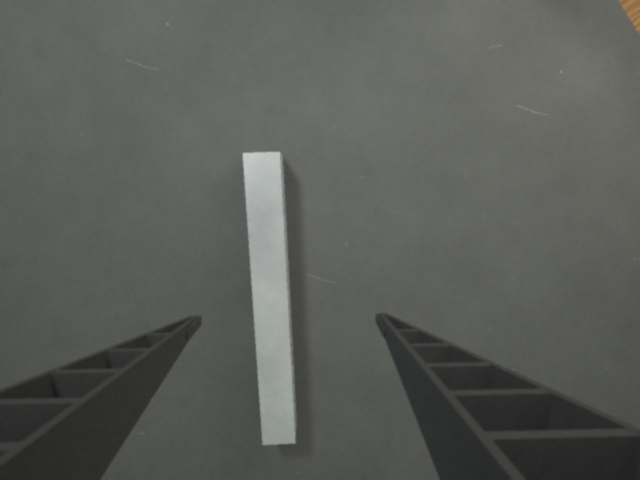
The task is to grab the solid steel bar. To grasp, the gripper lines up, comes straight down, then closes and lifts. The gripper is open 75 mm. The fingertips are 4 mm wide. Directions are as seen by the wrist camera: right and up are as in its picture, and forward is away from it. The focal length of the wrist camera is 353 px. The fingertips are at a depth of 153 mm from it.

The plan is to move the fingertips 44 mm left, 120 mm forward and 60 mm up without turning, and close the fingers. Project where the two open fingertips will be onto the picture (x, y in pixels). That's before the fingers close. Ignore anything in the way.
(197, 206) and (294, 205)

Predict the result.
It swings in the fingers, since they grip too far from its center of mass.

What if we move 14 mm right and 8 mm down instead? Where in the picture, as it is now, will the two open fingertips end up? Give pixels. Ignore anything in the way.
(233, 338) and (406, 335)

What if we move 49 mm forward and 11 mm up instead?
(230, 282) and (362, 280)
